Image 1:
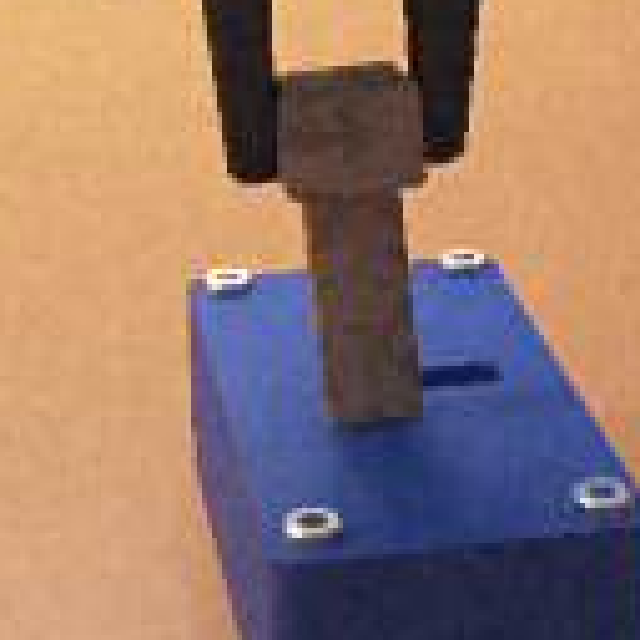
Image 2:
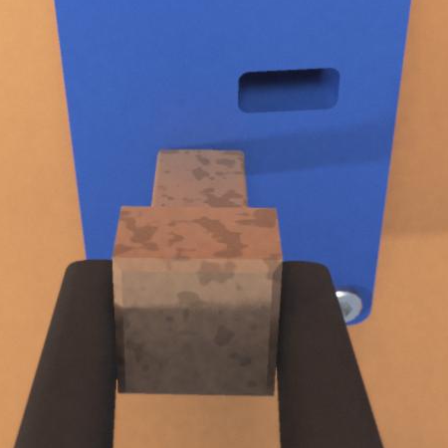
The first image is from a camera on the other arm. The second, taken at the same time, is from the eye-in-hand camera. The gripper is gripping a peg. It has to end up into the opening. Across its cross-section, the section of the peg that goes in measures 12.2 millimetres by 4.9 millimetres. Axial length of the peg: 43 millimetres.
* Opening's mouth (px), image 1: [449, 376]
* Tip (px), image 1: [373, 414]
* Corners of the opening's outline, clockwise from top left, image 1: [393, 370], [494, 361], [505, 381], [402, 391]
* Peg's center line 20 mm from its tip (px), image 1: [357, 258]
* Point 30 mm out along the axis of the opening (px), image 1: [448, 159]
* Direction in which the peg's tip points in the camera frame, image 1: [0.10, 0.98, 0.16]
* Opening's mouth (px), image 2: [288, 90]
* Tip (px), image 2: [200, 165]
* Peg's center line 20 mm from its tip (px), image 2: [199, 231]
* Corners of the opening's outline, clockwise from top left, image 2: [238, 72], [340, 67], [337, 108], [238, 113]
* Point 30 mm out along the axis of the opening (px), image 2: [320, 224]
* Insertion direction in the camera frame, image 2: [-0.03, -0.65, 0.76]
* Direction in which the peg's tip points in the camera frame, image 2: [0.04, -0.51, 0.86]
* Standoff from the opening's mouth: 1 mm
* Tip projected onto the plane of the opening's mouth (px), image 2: [200, 162]
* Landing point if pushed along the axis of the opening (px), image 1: [373, 420]

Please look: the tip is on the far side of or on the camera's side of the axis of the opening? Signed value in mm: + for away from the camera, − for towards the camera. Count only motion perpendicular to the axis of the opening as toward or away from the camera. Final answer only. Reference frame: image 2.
9

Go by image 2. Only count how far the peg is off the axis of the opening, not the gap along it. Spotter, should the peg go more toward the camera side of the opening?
Yes

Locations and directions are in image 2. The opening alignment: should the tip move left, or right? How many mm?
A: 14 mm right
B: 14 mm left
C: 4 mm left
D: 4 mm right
A

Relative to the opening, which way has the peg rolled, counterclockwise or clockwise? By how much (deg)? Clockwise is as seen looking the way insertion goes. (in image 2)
2° clockwise

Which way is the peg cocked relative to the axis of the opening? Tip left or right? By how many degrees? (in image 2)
2° right

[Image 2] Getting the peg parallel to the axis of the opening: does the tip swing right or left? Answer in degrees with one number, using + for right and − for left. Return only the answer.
-2

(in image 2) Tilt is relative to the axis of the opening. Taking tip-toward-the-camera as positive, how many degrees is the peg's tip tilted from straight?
-10 degrees

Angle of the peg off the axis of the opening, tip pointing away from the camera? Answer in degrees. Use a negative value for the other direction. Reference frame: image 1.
-9

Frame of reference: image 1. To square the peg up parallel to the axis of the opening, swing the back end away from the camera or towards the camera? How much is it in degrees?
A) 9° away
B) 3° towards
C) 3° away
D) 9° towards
D
